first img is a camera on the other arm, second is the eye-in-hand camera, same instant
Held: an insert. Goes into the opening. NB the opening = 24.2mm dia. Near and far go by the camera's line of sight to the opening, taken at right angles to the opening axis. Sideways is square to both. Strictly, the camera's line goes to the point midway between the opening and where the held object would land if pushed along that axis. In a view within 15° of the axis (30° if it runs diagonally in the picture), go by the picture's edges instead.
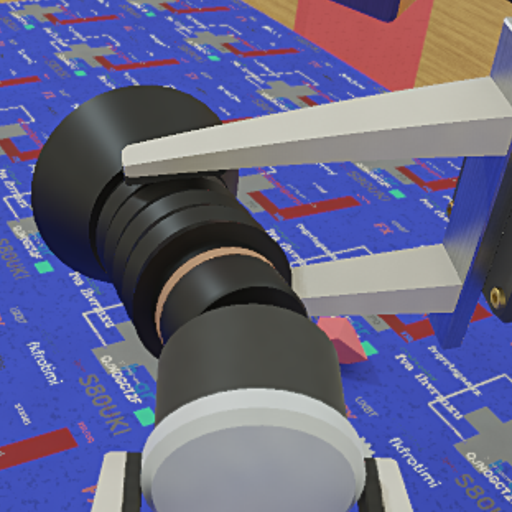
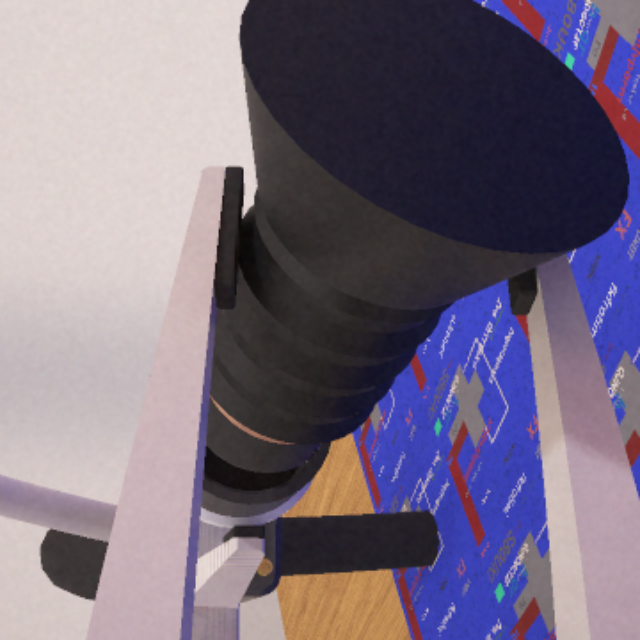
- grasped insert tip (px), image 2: (255, 413)
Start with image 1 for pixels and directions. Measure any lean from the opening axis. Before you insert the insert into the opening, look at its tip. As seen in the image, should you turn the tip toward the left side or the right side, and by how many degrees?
The left side, 19 degrees
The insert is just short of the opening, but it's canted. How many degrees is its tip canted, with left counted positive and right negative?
-19°
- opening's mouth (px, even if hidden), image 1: (248, 373)
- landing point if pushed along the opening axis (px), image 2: (250, 421)
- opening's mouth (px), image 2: (250, 422)
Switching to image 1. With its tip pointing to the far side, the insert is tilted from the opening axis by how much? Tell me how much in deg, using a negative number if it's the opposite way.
-9
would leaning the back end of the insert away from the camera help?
no
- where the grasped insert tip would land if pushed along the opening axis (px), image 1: (248, 373)
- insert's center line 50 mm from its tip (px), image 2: (374, 212)
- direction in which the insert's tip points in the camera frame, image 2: [-0.34, 0.75, 0.57]
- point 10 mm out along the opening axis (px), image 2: (258, 408)
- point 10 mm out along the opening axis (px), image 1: (246, 331)
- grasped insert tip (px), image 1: (246, 346)
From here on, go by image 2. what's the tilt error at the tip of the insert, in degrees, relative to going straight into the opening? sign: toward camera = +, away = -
+21°
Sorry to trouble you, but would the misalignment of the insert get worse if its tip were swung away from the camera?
No
